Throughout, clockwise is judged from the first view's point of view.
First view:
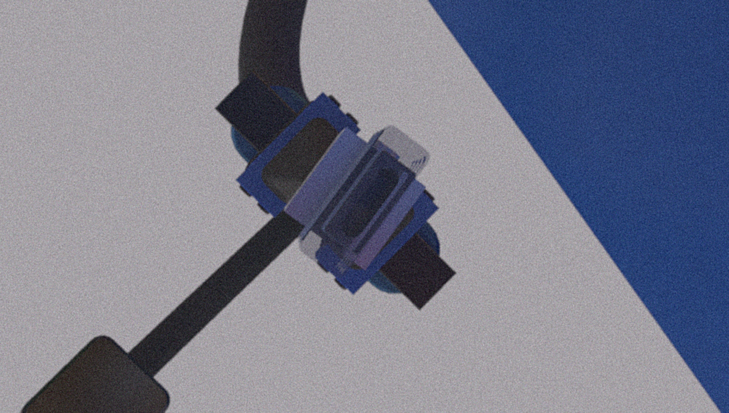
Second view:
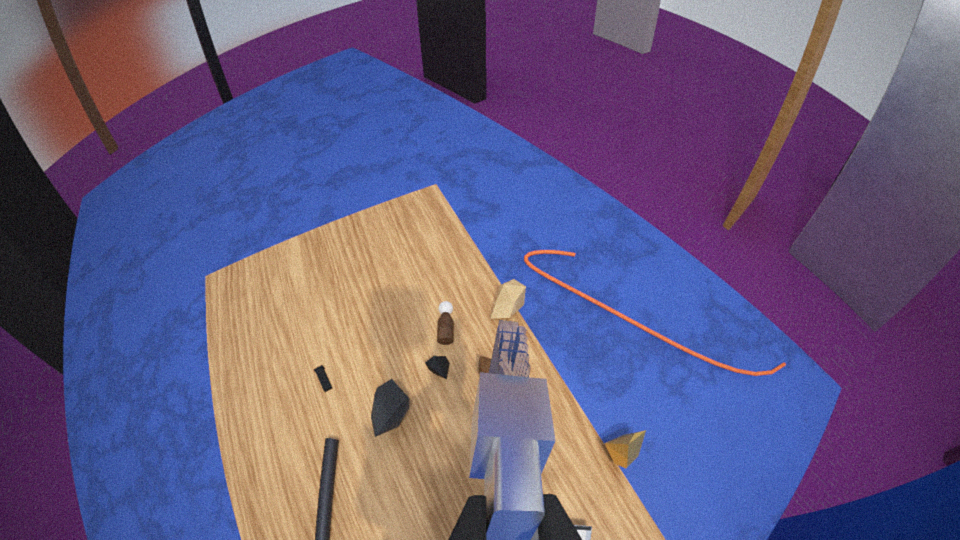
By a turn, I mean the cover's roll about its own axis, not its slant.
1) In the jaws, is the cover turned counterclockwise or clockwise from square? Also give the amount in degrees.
counterclockwise, 8°
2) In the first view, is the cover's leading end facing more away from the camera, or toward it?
toward
